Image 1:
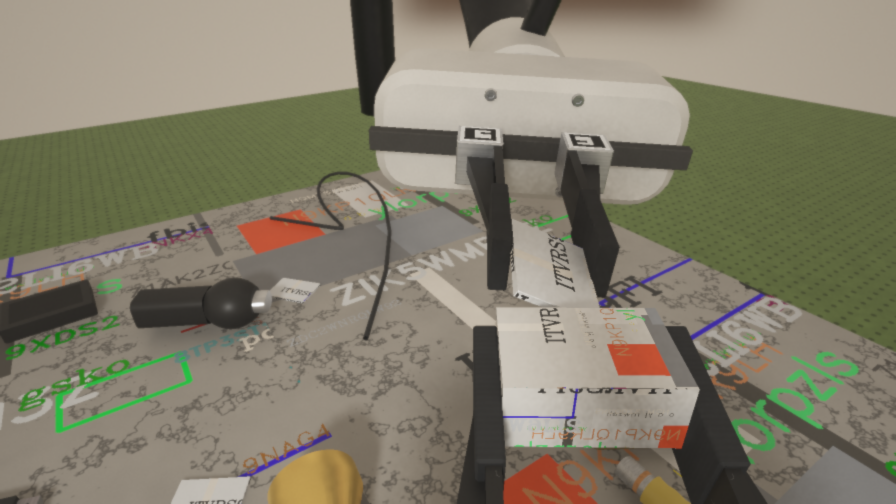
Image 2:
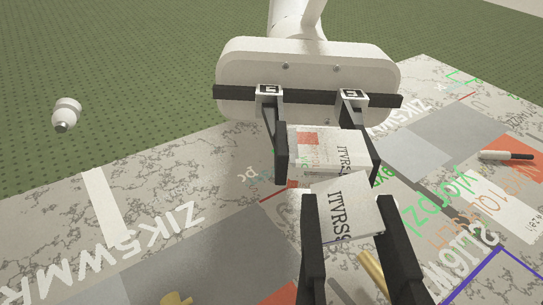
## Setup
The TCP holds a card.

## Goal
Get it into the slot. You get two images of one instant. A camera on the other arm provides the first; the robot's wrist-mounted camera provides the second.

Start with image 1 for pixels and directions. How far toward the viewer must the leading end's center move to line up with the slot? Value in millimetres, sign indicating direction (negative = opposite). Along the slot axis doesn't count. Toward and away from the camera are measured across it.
-1.2
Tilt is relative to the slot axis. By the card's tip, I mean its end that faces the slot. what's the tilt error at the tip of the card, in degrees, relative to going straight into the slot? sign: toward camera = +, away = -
-5.6°
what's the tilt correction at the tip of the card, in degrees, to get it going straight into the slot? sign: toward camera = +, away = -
+5.6°
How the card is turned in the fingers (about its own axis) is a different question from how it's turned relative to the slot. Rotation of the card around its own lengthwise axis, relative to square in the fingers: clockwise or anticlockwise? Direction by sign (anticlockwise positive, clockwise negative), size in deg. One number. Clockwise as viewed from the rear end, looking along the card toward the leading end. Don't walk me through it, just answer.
21.7
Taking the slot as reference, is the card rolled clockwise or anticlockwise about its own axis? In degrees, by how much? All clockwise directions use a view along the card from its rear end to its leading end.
25.6° anticlockwise
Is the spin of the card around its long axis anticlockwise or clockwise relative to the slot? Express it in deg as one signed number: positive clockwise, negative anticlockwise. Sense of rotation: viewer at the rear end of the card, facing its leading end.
-25.6
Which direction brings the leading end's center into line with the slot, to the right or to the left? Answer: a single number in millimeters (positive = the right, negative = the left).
1.6
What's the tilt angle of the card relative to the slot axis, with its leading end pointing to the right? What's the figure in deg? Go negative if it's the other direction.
-3.4
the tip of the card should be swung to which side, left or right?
right
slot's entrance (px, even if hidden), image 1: (569, 321)
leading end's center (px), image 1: (559, 310)
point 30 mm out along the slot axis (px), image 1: (551, 257)
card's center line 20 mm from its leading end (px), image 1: (550, 260)
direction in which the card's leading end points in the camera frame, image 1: [-0.05, 0.59, -0.81]
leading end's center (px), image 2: (337, 178)
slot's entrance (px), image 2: (331, 174)
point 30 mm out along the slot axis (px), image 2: (343, 233)
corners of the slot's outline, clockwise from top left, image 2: (304, 171), (359, 173), (358, 177), (303, 175)
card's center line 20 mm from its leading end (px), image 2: (345, 213)
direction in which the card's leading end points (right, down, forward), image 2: [0.02, -0.59, 0.81]
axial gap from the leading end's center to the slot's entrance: 3.1 mm
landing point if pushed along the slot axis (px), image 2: (336, 173)
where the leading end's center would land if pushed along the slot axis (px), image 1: (561, 318)
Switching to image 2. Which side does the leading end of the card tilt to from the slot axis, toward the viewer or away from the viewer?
away
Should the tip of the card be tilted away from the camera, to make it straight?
No
